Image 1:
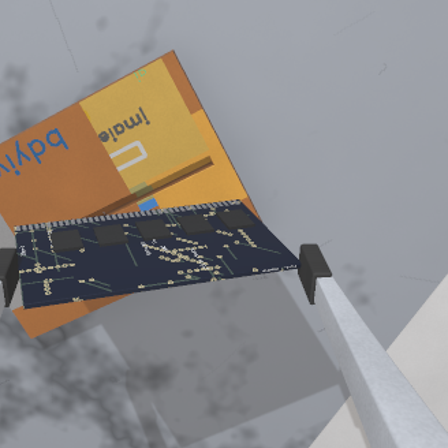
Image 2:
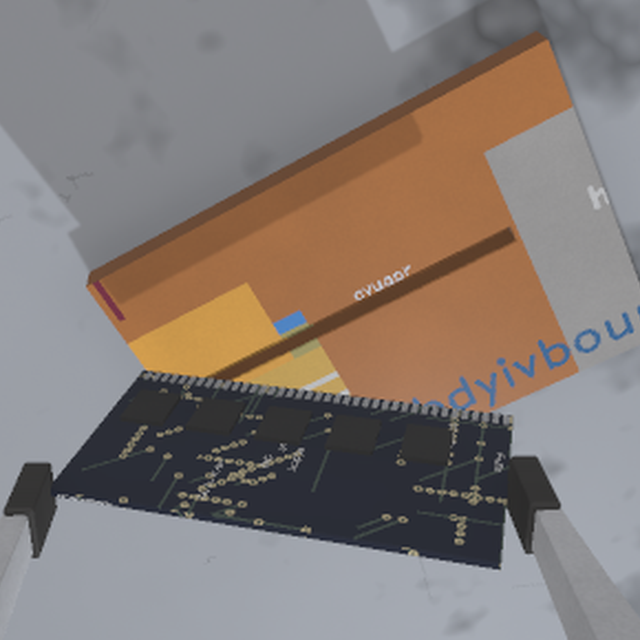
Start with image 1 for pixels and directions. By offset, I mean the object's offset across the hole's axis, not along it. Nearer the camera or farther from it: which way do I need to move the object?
Farther from it.

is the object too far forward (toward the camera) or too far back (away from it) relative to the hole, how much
too far forward, 8.3 mm

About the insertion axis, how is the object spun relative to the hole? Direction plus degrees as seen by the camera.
CW 27.4°

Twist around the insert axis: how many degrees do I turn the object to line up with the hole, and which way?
27.4°, counterclockwise

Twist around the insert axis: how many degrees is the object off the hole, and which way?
27.4°, clockwise

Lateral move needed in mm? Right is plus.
-6.0 mm

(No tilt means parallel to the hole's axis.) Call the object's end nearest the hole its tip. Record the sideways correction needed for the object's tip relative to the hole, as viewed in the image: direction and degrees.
Right, 18.6°

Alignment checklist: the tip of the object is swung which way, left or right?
left
